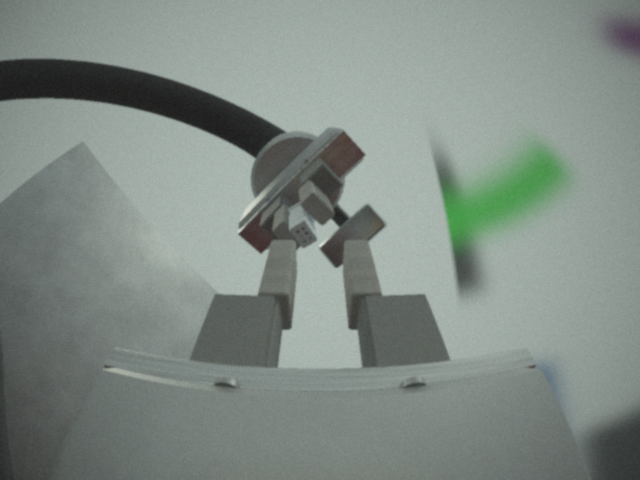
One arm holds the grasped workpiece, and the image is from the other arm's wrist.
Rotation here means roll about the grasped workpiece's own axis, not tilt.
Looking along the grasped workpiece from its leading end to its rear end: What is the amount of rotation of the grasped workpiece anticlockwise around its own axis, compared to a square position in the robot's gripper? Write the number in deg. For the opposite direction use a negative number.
-12
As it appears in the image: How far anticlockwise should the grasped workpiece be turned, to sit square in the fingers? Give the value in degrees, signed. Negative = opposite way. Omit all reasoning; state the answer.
12
